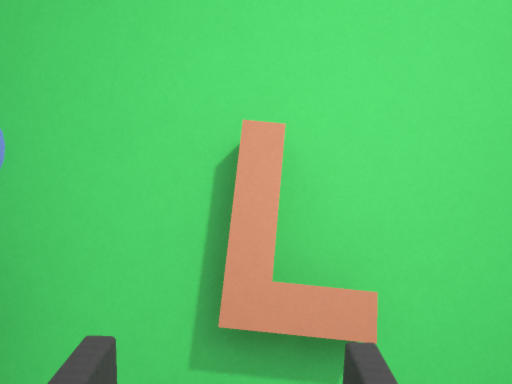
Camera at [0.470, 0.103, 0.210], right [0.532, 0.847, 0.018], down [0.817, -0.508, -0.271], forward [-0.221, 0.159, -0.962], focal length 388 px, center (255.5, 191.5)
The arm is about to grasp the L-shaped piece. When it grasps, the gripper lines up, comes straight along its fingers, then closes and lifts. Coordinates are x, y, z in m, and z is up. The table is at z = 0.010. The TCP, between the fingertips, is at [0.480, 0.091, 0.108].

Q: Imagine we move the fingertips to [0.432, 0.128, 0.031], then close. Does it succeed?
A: Yes.

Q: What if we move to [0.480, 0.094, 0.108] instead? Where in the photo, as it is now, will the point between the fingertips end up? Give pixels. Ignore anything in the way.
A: [239, 358]

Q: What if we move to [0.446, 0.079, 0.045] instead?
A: [169, 283]

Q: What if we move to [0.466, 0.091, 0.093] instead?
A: [208, 313]
